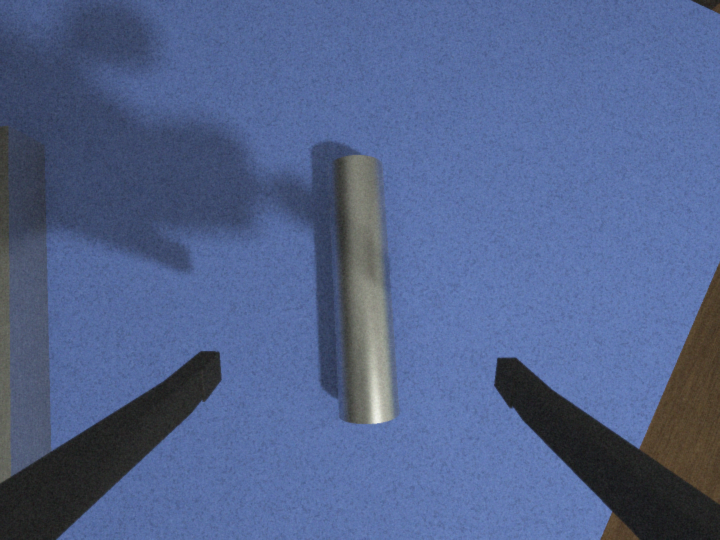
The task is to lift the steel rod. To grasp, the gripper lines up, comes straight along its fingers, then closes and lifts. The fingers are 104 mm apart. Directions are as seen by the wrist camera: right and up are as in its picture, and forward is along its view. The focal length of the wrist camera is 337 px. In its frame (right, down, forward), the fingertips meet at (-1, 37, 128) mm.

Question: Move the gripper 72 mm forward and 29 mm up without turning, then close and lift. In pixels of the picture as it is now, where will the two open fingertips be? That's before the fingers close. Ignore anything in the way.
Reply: (271, 282) and (446, 285)

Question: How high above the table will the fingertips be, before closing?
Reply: 7 mm

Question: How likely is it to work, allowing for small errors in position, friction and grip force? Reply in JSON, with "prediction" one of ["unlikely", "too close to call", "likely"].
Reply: {"prediction": "likely"}

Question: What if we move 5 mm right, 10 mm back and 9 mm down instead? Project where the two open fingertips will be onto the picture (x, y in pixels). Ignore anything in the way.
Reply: (222, 399) and (521, 405)

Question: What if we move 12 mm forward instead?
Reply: (232, 357) and (484, 363)

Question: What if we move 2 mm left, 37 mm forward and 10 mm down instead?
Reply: (248, 365) and (461, 369)

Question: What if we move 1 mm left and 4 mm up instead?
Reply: (217, 355) and (492, 361)
